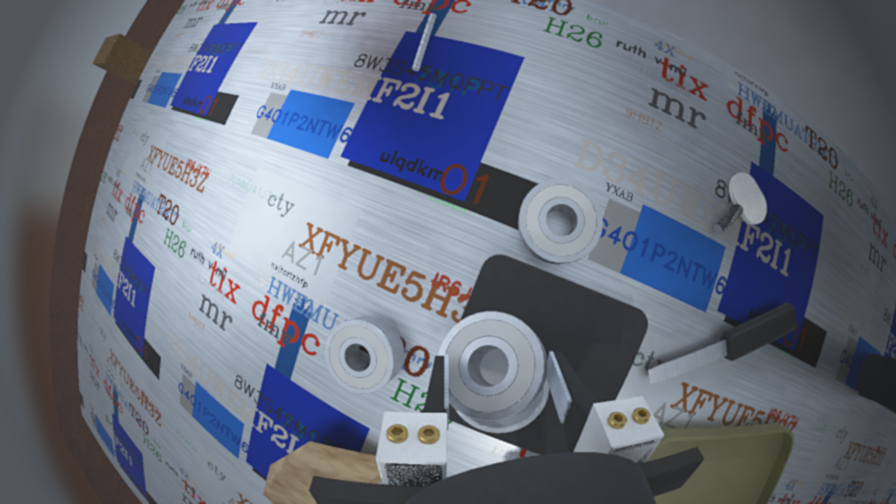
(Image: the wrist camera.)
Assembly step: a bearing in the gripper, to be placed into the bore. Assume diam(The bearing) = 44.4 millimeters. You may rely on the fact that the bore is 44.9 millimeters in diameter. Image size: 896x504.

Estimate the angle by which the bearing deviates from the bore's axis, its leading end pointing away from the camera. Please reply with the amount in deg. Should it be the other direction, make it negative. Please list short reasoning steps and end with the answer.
Leading end at x=498, y=367
10 mm back along its center line: x=493, y=366
If it were straight, that would be at x=497, y=373
The difference has a component of 6.0 px nearer to the camera
At about 2.25 px/mm, that's 6.0 / 2.25 = 2.7 mm
Its rear end leans asin(2.7 / 10) = 16° that way, so its leading end points further from the camera
Answer: +16
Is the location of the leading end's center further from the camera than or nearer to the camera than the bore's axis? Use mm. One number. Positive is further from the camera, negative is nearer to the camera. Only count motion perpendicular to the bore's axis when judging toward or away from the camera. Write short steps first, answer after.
Leading end at x=498, y=367, bore at x=498, y=388
Gap along the axis ≈ 14.8 mm
Pushed straight in, it lands at x=499, y=359
Its miss has a component of 29.5 px nearer to the camera
Scale that way ≈ 1.91 px/mm
Offset = 29.5 / 1.91 = 15.4 mm
Answer: -15.4
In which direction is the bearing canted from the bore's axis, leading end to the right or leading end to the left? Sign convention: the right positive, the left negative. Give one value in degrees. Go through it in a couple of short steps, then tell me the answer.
Leading end at x=498, y=367
10 mm back along its center line: x=493, y=366
If it were straight, that would be at x=497, y=373
The difference has a component of 5.0 px to the left
At about 2.38 px/mm, that's 5.0 / 2.38 = 2.1 mm
Its rear end leans asin(2.1 / 10) = 12° that way, so its leading end points to the right
Answer: +12
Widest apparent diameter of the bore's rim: 89 px
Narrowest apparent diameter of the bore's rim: 82 px
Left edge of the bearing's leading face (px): x=452, y=361
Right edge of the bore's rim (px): x=543, y=392
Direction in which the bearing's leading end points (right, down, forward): [0.35, 0.34, 0.87]
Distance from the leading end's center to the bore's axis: 15.6 mm
